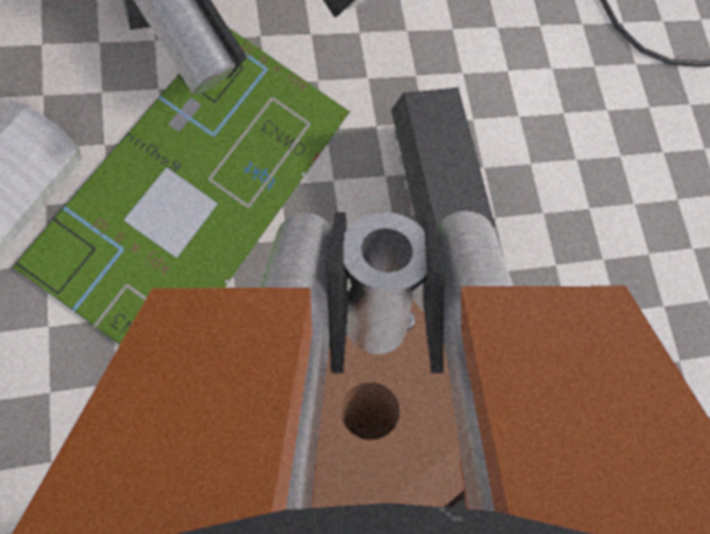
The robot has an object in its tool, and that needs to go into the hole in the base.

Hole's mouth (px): (370, 410)
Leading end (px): (376, 325)
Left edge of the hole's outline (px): (340, 411)
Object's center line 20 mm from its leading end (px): (385, 263)
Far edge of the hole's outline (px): (369, 382)
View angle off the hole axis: 24 deg
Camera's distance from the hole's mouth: 19.5 cm
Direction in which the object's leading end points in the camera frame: [-0.04, 0.70, 0.71]
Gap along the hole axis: 44 mm
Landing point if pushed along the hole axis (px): (379, 428)
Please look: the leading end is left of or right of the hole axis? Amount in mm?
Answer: Right, 2 mm
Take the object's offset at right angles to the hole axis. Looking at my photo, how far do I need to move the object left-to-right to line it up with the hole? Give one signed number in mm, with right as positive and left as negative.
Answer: -2 mm
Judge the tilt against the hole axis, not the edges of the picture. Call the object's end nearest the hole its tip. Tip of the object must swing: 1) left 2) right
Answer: 2
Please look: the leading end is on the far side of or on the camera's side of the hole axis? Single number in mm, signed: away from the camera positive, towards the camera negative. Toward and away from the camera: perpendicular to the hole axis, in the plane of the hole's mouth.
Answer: -4
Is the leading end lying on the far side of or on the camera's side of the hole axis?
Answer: Camera's side
